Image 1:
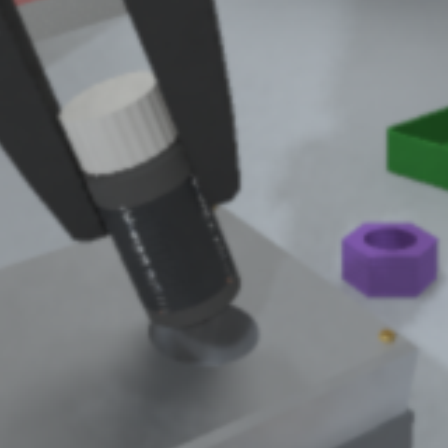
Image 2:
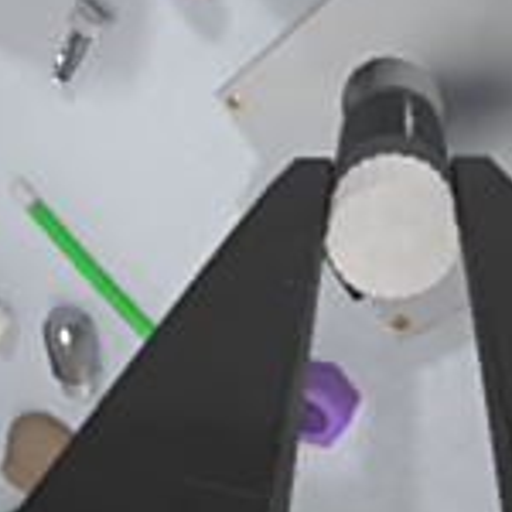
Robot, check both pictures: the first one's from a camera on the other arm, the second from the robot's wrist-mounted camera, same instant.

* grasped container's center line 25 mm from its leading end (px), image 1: [156, 209]
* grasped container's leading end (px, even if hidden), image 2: [391, 131]
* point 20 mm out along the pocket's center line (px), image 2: [355, 138]
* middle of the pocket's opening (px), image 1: [203, 331]
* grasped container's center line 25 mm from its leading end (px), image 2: [392, 176]
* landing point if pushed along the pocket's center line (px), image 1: [195, 322]
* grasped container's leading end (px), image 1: [196, 303]
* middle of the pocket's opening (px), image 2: [391, 110]
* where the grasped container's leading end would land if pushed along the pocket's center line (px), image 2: [400, 124]
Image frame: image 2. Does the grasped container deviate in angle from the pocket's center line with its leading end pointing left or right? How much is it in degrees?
22 deg left
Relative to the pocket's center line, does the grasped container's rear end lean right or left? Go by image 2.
right
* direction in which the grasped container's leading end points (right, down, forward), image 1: [0.32, 0.77, 0.55]
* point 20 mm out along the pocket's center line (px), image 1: [207, 255]
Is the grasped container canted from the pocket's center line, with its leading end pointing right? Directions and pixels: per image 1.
yes
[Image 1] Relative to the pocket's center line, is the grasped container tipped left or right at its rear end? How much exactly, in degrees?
22 deg left
